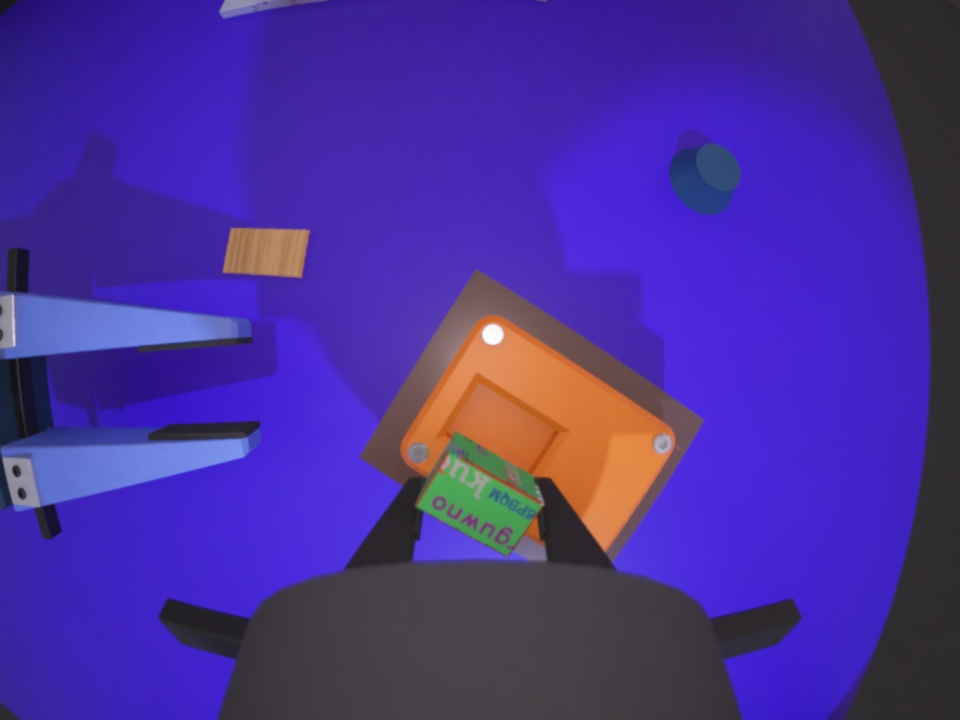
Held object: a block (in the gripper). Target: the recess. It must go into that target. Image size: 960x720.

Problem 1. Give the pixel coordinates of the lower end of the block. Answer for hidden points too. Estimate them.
[480, 476]

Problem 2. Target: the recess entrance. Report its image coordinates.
[503, 435]

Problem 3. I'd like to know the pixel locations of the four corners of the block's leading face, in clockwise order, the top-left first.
[456, 432], [530, 475], [503, 518], [429, 476]

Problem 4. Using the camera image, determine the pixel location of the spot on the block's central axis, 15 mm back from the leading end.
[479, 494]

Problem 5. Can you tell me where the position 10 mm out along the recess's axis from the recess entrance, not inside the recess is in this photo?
[505, 442]

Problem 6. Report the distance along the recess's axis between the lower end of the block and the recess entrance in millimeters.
Hard to tell from nearly end-on: roughly 0 to 10 mm. A side view would settle it.

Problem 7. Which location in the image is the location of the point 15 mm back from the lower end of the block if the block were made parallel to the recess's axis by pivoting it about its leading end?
[480, 493]

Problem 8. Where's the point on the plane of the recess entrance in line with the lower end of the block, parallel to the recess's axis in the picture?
[480, 474]

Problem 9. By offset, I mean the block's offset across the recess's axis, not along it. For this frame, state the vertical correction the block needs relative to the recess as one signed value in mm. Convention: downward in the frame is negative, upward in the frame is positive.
+11 mm

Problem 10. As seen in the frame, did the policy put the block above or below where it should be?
Below

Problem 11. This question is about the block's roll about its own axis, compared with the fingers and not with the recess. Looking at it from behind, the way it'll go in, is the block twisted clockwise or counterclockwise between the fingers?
clockwise

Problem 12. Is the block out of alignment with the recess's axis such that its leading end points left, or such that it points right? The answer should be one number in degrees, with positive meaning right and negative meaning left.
0.4

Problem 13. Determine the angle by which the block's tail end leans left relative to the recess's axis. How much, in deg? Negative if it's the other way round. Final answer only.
0.4

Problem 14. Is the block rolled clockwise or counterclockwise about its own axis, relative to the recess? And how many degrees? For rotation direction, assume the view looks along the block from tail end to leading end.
1.4° counterclockwise

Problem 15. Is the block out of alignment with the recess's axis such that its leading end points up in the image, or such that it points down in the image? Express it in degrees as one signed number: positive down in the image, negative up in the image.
-1.4
